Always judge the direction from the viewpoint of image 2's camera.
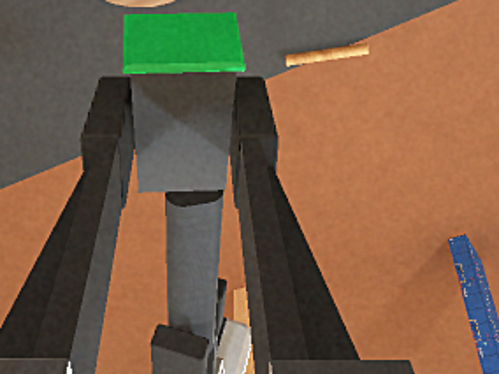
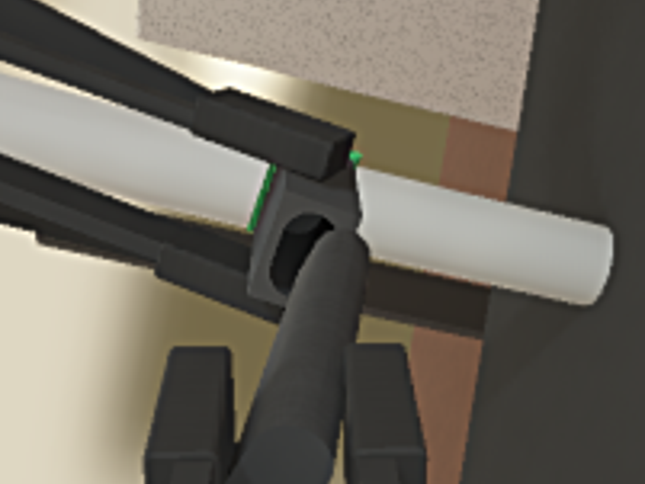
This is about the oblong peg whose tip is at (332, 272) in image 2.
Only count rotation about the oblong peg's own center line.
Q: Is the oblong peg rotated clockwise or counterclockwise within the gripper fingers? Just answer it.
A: Clockwise
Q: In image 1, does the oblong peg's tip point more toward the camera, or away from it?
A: Toward
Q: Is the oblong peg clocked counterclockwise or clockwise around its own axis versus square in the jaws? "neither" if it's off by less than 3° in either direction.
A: Clockwise
